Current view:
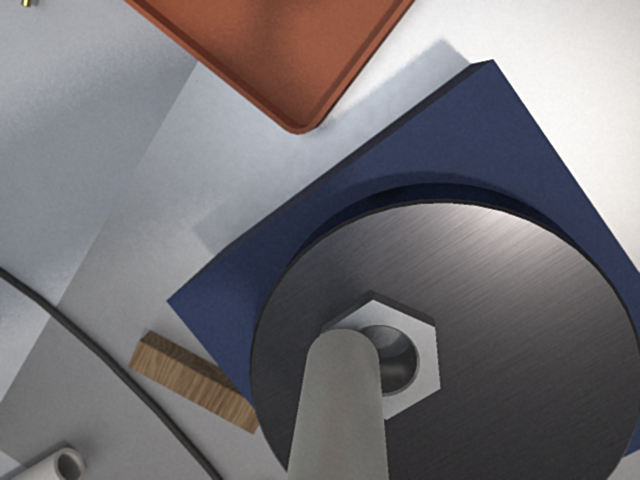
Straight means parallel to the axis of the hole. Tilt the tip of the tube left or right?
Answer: Right
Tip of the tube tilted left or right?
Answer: Left
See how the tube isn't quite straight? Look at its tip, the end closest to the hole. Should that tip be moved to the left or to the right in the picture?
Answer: Right
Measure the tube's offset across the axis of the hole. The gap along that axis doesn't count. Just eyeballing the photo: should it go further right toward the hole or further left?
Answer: It should go further right.
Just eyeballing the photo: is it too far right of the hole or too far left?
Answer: It's too far left.
